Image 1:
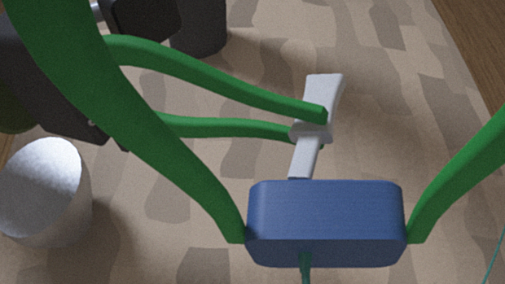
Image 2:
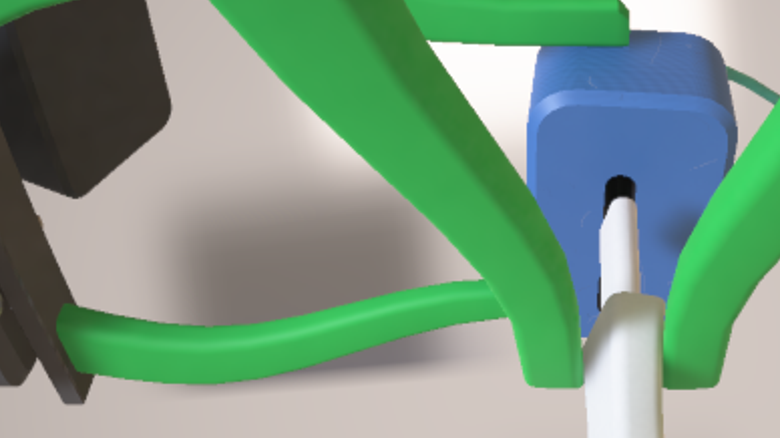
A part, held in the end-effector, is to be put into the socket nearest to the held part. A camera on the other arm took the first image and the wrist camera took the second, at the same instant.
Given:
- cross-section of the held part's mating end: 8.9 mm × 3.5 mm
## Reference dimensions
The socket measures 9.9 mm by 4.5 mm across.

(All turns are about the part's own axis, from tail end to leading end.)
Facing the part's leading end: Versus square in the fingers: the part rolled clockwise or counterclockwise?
Counterclockwise
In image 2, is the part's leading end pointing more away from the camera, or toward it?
Away
